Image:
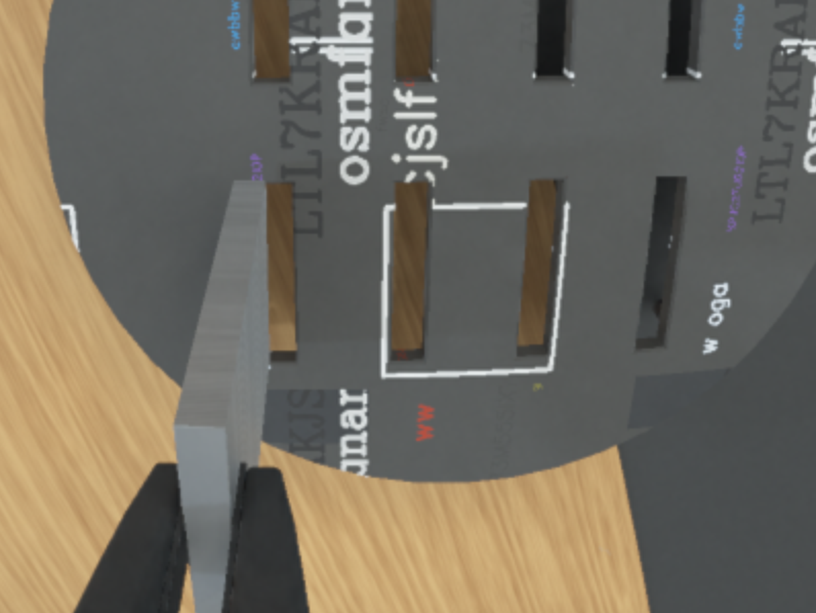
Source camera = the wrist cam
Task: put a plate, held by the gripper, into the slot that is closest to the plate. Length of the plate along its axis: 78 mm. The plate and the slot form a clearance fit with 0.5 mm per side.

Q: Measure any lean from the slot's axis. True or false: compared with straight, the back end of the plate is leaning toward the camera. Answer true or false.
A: false
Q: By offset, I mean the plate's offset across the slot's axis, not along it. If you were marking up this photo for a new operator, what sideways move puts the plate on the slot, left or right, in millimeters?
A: Right, 5.2 mm
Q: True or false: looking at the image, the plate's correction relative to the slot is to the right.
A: True
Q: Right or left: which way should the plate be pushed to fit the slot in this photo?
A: It should be pushed to the right.
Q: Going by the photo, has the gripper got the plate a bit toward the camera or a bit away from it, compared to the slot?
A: A bit toward the camera, 3.4 mm.
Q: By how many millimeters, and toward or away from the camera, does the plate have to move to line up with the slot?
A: 3.4 mm away from the camera.
